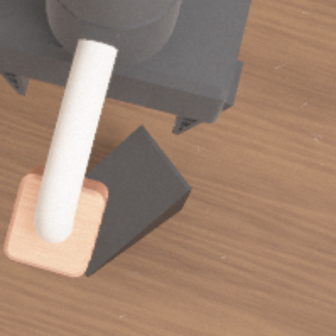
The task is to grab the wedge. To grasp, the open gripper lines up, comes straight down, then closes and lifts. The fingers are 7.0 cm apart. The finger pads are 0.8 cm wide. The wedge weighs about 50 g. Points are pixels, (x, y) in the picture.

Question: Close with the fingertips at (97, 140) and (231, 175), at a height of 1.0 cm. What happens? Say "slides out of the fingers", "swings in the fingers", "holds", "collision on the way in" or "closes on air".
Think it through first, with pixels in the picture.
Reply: Way in: clear.
The fingers overlap it by 3.4 cm from their tips.
They meet a corner or a slope.
That's too steep for friction to hold.
Answer: slides out of the fingers
